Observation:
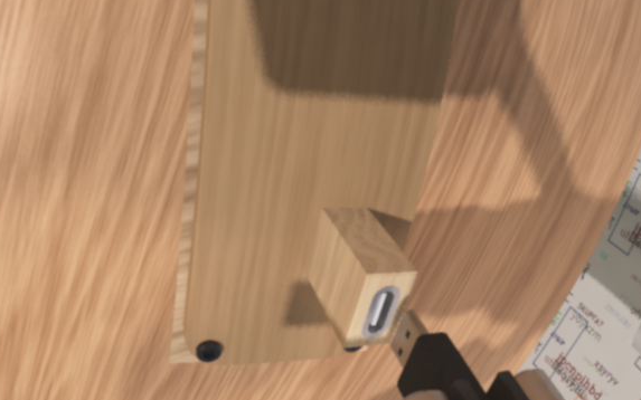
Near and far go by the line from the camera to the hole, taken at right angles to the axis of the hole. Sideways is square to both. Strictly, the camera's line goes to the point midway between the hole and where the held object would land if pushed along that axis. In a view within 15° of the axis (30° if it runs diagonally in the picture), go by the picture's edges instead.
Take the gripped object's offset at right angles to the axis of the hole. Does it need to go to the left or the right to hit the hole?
left
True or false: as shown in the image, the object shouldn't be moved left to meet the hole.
False
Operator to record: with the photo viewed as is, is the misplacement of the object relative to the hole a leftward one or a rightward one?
Rightward
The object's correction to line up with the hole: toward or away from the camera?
Toward
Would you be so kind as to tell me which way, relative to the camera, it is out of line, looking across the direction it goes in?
Away from the camera
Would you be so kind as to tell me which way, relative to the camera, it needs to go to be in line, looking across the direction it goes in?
Toward the camera
